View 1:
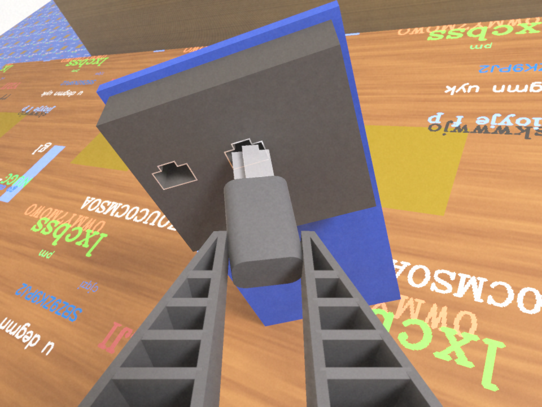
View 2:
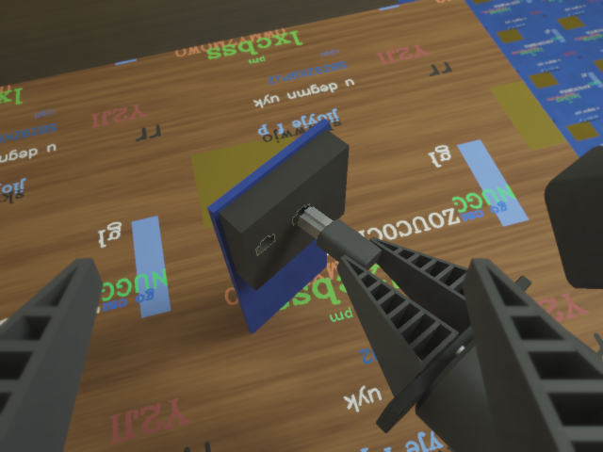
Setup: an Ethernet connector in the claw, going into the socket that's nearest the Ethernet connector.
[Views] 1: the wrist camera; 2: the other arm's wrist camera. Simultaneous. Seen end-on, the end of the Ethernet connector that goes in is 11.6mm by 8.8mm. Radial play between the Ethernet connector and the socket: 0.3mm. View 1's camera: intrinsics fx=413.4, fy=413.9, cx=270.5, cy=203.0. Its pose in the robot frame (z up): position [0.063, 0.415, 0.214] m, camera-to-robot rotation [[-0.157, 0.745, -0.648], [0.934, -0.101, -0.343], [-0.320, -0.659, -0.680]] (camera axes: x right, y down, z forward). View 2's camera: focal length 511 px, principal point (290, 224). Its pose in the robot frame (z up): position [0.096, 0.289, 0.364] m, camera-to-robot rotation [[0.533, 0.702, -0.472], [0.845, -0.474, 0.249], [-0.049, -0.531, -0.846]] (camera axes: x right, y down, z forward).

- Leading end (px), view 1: (250, 158)
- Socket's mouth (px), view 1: (247, 155)
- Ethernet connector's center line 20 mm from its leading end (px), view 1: (257, 203)
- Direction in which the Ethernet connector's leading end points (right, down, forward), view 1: [-0.13, -0.71, 0.69]
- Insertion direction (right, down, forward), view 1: [-0.04, -0.71, 0.70]
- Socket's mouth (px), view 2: (301, 214)
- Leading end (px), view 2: (305, 215)
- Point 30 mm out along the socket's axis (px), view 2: (342, 249)
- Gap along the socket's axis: 1.8 mm
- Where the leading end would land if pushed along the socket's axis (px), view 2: (302, 213)
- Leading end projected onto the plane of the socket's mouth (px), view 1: (250, 155)
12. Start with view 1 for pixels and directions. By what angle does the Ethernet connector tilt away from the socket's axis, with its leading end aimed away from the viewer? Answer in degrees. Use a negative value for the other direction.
-1
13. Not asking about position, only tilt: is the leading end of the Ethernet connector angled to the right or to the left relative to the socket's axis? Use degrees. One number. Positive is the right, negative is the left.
-6
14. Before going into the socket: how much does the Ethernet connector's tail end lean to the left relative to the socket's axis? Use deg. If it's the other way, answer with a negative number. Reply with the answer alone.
-6
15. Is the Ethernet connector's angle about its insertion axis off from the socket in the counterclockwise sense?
No.
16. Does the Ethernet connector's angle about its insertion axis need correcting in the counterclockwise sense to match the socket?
Yes.
